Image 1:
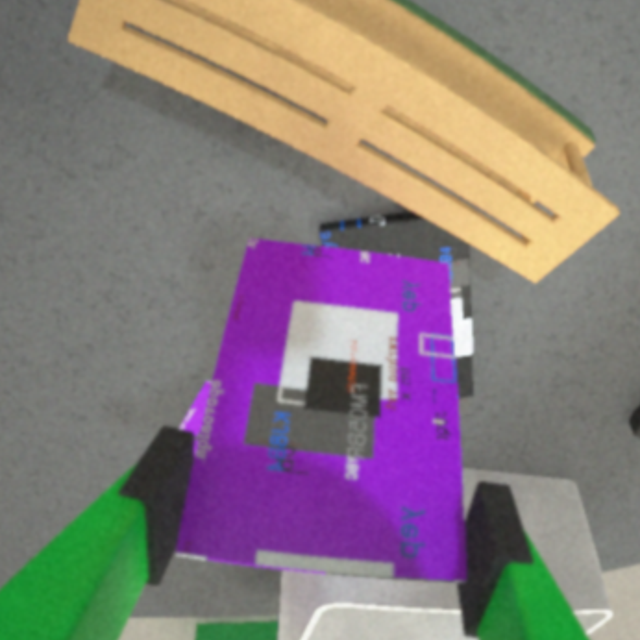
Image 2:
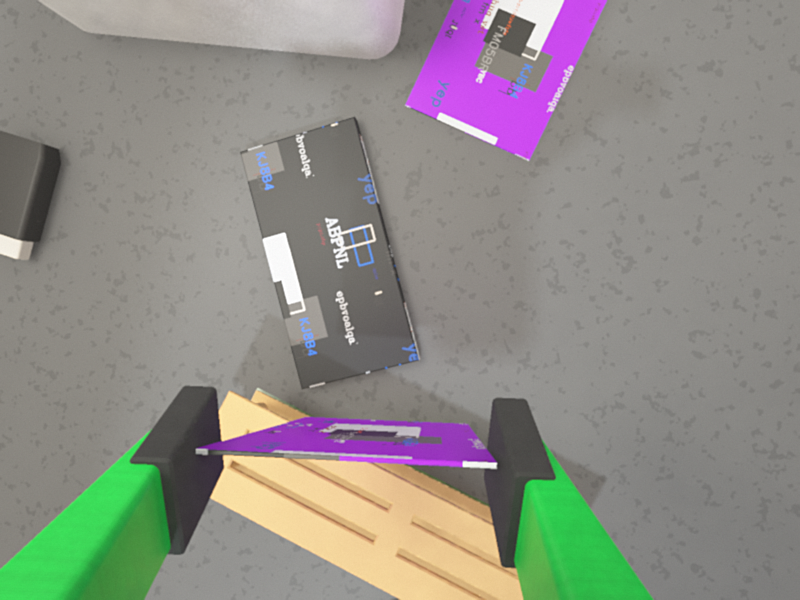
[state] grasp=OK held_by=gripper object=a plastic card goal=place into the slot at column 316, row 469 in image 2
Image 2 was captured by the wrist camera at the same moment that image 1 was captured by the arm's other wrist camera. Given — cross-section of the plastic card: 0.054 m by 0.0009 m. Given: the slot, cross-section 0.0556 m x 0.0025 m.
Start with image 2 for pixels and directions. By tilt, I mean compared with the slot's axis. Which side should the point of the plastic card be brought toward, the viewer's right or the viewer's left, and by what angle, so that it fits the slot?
The viewer's left, 2°
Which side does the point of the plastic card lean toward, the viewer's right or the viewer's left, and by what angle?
The viewer's right, 2°
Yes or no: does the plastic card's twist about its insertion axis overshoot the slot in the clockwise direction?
No
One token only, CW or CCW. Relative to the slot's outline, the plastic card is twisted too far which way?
CCW
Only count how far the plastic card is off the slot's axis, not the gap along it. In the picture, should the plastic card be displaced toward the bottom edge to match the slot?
Yes
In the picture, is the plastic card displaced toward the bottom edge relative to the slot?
No
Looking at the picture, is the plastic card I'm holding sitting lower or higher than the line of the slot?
higher
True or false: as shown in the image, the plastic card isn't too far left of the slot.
True
